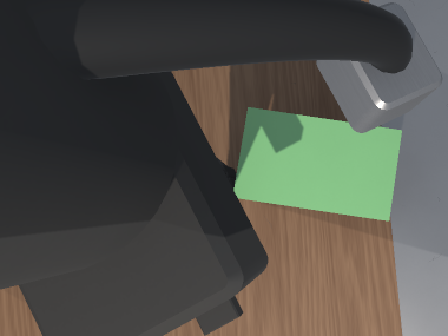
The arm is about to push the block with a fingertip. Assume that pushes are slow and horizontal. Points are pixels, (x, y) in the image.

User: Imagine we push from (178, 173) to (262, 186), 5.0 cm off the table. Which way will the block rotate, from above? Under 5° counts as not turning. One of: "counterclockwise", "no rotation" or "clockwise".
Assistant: counterclockwise
